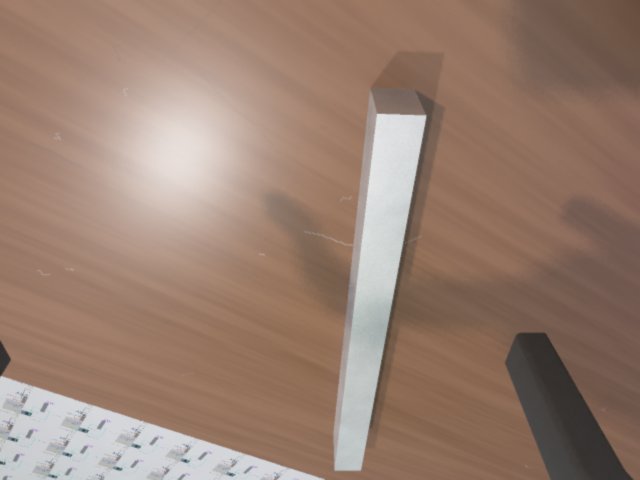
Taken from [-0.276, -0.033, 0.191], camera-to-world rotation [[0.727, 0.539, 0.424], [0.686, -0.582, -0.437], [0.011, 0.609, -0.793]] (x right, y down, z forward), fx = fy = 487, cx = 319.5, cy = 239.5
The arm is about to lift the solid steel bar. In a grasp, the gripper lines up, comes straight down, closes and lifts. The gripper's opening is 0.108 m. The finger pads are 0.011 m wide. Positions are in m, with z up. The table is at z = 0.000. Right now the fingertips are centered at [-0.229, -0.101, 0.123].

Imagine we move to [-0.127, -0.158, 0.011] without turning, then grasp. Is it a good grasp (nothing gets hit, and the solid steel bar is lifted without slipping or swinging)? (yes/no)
yes

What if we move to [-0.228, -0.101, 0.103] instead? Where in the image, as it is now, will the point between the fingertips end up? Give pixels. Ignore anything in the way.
[268, 287]

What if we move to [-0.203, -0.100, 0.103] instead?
[345, 331]
